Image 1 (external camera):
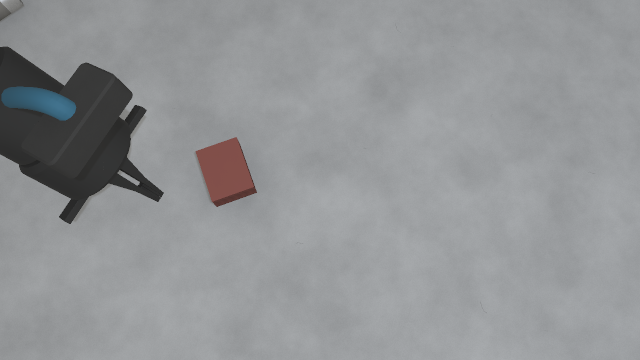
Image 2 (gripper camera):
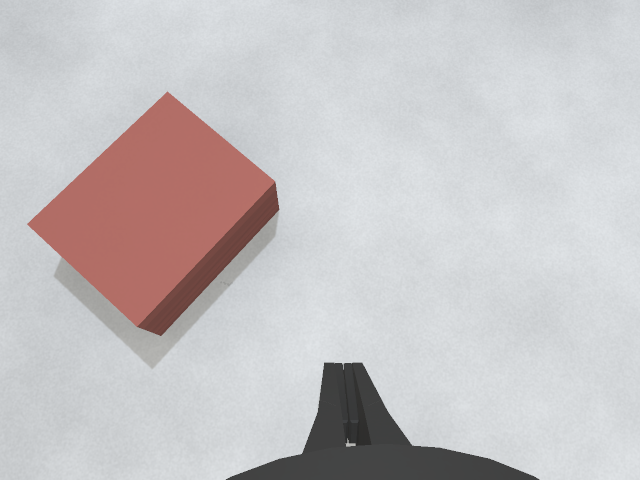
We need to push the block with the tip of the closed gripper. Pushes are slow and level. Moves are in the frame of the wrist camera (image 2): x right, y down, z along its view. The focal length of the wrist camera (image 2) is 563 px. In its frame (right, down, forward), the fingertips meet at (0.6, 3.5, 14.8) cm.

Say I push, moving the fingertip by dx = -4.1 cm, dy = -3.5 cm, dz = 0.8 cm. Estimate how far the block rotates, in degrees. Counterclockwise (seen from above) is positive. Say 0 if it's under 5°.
0
